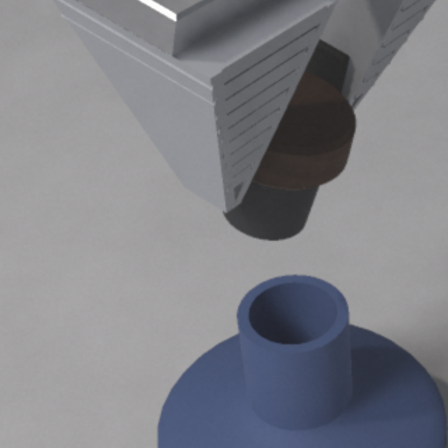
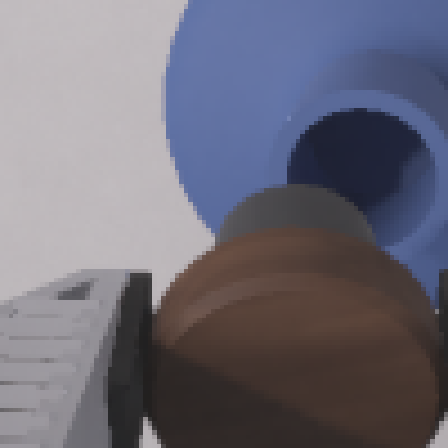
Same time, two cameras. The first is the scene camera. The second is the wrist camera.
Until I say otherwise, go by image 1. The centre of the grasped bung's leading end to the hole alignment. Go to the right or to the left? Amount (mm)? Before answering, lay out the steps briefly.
Leading end at (264, 211), hole at (292, 312)
Gap along the axis ≈ 29.2 mm
Pushed straight in, it lands at (276, 322)
Its miss has a component of 17.3 px to the left
Scale that way ≈ 4.9 px/mm
Offset = 17.3 / 4.9 = 3.5 mm
=> right, 3.5 mm
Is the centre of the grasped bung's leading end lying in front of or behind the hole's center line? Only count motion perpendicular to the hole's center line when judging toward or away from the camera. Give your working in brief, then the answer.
Image 1: leading end at (264, 211), hole at (292, 312)
Image 2: leading end at (294, 253), hole at (361, 181)
Let g be the gap along the axis, d the offset away from image 1's camera, and s the offset to the right in image 1
s ≈ -3.5 mm
In image 1 it looks 19.1 mm out along the axis: 0.71 g + 0.7 d + 0.01 s = 19.1
In image 2 it looks 8.7 mm out along the axis: 0.3 g - 0.75 d + 0.58 s = 8.7
Solving: g = 29.4 mm, d = -2.5 mm
=> in front
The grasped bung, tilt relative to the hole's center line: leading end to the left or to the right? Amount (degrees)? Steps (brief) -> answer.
Leading end at (264, 211)
20 mm back along its center line: (282, 124)
If it were straight, that would be at (254, 122)
The difference has a component of 27.1 px to the right
At about 5.78 px/mm, that's 27.1 / 5.78 = 4.7 mm
Its tail end leans asin(4.7 / 20) = 14° that way, so its leading end points to the left
=> left, 14°
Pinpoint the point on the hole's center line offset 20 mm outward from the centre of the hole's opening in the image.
(286, 239)
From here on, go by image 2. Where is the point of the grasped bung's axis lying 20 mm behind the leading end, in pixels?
(295, 375)
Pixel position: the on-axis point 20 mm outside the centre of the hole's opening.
(345, 236)
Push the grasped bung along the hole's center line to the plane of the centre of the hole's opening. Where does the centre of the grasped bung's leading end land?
(327, 170)
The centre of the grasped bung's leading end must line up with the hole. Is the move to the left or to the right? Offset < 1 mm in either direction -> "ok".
right
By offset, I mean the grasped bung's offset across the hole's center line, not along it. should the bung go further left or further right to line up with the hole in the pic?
further right
